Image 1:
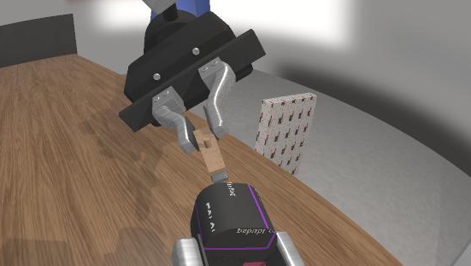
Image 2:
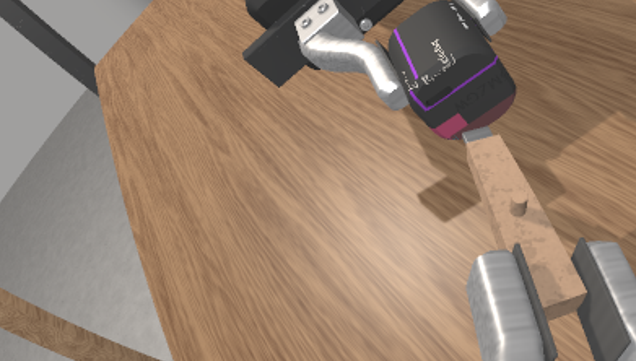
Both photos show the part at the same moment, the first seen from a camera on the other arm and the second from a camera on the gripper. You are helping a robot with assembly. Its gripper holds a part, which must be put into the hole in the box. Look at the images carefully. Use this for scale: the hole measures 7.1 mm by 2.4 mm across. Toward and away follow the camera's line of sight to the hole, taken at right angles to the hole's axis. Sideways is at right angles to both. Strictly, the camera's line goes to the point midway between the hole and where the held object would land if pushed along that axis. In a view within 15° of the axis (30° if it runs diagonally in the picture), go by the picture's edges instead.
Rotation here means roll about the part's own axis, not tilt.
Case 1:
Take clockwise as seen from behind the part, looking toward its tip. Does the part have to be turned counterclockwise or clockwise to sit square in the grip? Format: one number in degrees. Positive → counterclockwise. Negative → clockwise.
-12
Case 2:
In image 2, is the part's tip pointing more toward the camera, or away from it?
Away
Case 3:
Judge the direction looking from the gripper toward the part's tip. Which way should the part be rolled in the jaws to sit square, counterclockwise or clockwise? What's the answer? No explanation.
Clockwise
